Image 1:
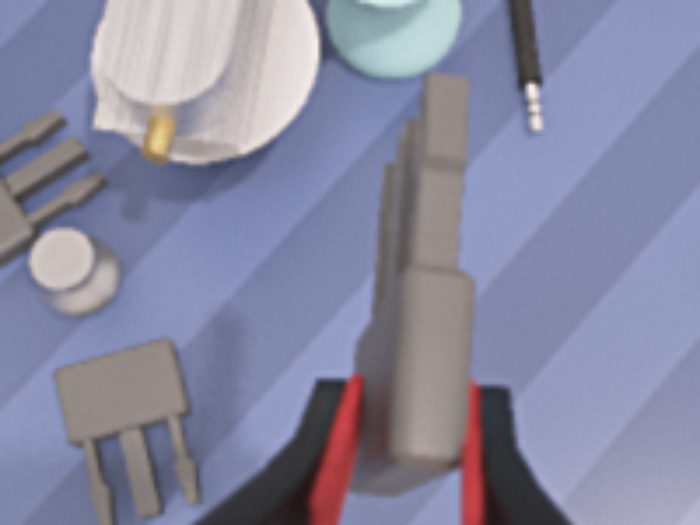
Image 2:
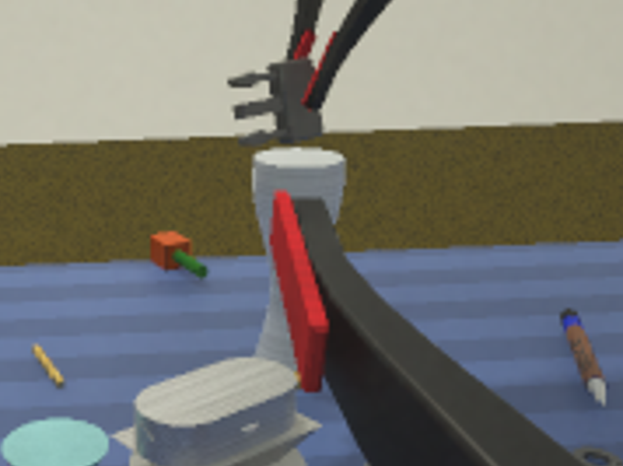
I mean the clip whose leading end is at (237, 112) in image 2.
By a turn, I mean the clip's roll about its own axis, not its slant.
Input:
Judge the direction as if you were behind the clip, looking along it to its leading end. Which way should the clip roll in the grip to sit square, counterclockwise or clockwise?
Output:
counterclockwise
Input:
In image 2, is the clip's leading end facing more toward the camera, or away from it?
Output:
toward
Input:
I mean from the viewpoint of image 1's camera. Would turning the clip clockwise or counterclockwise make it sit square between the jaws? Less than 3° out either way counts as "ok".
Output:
counterclockwise
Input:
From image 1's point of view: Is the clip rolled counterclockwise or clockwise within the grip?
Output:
clockwise
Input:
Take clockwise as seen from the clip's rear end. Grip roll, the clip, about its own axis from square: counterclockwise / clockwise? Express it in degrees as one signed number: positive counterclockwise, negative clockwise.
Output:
-14
